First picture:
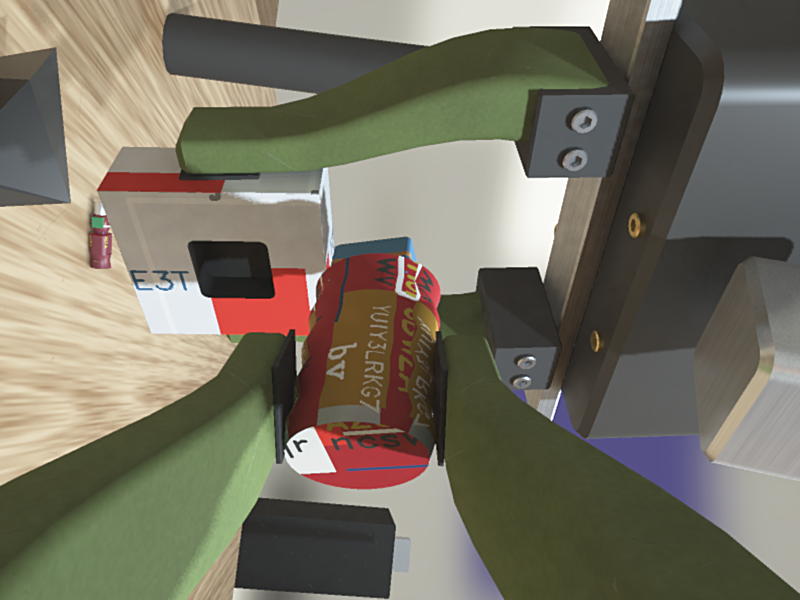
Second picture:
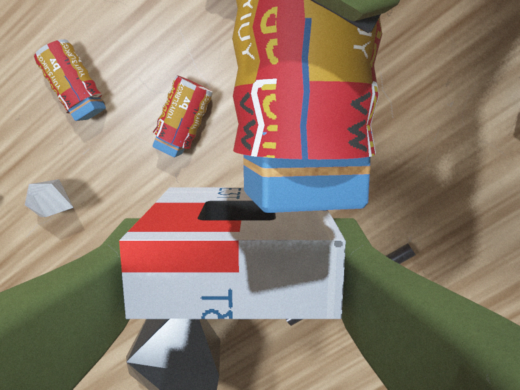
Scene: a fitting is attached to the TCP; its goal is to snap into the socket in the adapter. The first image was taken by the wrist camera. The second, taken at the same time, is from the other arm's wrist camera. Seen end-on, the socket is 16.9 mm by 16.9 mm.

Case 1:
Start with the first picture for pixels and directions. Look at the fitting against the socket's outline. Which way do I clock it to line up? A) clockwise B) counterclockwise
A
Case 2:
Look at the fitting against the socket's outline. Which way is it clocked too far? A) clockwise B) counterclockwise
B
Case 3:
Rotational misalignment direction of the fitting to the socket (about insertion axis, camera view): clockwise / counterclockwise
counterclockwise
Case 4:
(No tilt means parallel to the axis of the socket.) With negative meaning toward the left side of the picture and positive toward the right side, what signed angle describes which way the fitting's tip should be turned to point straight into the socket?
-3°
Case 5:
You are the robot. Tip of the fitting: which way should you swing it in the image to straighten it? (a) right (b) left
b
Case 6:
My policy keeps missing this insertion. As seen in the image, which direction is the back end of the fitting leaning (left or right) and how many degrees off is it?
Left, 3 degrees
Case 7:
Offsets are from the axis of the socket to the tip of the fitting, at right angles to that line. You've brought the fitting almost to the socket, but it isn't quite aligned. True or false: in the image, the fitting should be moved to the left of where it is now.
True
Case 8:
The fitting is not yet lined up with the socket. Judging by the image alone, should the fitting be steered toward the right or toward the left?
Toward the left
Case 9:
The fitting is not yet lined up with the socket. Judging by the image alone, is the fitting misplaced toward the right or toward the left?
Toward the right
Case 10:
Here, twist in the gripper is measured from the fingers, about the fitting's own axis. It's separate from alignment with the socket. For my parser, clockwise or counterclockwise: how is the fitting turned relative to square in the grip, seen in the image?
counterclockwise
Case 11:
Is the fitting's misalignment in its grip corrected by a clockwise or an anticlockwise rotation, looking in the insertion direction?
Clockwise
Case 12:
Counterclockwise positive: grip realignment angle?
-12°
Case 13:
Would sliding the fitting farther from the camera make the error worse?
No
